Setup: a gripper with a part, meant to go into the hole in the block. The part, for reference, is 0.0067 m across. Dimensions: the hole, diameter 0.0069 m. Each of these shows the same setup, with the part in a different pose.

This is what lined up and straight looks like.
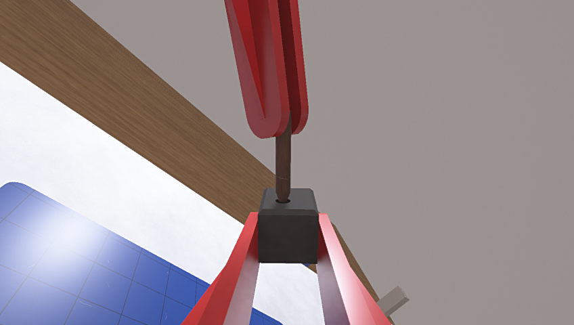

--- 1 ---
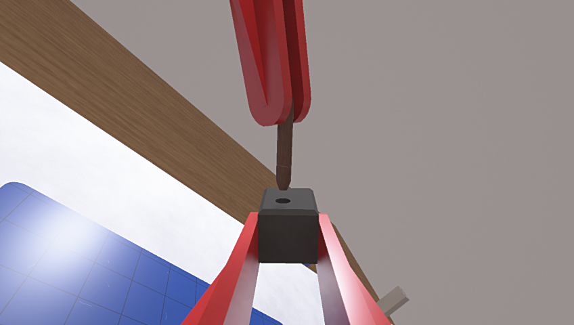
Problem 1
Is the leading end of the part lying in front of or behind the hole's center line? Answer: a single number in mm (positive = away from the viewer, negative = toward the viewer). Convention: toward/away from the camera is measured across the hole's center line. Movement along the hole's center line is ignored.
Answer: -0.1
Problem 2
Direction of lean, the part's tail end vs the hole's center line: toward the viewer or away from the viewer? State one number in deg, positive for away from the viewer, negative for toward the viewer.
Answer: 2
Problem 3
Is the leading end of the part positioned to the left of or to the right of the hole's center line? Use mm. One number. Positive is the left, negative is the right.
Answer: -0.1
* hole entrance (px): (282, 200)

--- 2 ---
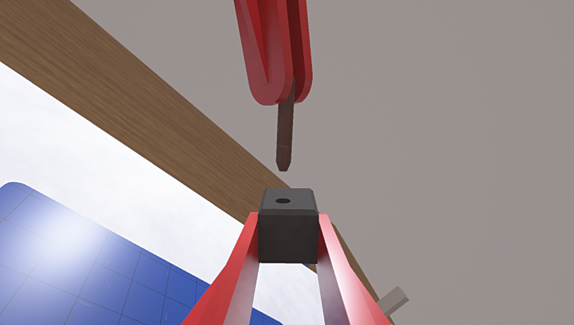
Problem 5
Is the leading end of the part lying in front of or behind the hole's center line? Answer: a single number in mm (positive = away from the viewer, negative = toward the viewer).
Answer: 0.0
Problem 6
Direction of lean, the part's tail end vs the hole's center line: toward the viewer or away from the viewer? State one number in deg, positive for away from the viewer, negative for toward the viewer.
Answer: 2
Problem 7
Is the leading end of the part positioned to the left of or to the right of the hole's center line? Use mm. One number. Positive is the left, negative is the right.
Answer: 0.1
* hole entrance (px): (282, 200)

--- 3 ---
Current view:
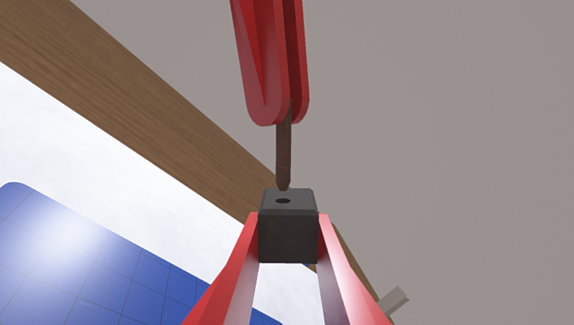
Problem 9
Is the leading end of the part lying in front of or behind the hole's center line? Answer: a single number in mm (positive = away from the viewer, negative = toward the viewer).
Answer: 0.0
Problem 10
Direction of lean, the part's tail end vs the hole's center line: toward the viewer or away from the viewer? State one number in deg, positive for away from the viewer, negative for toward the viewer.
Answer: 0
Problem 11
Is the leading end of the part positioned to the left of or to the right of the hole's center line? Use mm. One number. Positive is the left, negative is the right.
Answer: 0.0
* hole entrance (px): (282, 200)

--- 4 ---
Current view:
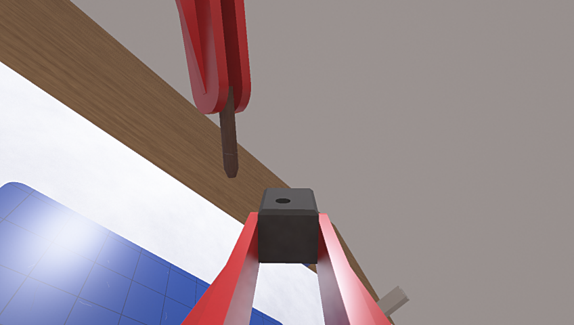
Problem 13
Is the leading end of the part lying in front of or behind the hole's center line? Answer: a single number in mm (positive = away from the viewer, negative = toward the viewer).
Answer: 5.9
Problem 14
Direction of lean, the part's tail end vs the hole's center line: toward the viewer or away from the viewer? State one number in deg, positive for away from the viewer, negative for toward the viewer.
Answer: 1
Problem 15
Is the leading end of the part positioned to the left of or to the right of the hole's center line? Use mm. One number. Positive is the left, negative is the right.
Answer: 22.7
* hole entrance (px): (282, 200)

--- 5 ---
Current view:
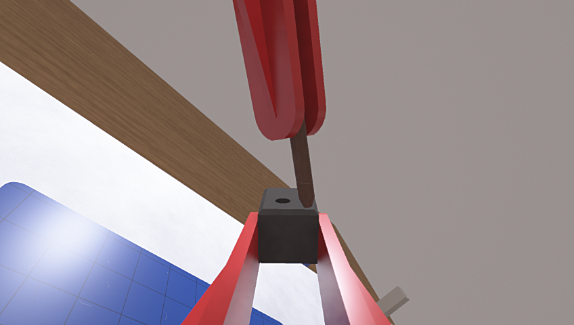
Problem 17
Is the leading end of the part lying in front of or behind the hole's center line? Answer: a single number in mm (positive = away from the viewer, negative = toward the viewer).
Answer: -10.9
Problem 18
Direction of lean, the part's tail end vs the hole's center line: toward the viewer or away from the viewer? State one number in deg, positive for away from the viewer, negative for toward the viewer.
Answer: -3
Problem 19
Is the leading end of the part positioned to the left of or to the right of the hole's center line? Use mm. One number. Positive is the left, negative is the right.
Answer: -10.7
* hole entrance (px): (282, 200)

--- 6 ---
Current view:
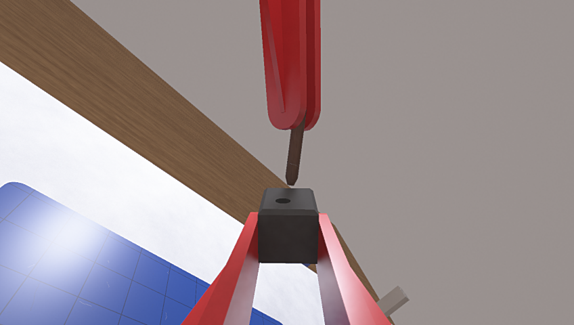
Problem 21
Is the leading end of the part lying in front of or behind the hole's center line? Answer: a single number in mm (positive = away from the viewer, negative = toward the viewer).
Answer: 22.6
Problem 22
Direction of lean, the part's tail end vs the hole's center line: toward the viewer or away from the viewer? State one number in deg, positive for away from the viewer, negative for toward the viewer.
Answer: 7
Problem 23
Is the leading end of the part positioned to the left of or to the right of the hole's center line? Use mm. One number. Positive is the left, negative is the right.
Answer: -3.6
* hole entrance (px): (282, 200)

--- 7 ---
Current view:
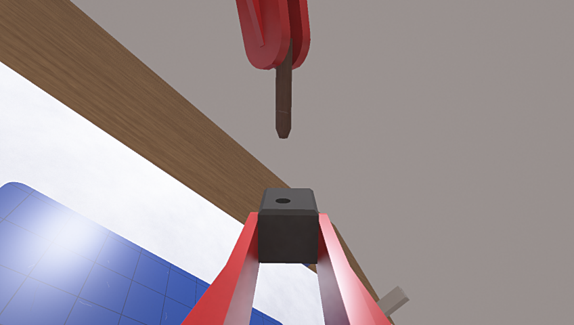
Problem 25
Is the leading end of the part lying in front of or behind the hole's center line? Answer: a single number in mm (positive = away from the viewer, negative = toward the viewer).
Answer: 0.0
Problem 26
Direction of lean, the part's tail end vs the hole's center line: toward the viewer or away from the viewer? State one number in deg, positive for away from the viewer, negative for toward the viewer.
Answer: 0
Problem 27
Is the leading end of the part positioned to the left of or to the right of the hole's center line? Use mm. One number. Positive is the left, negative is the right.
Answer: 0.0
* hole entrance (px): (282, 200)
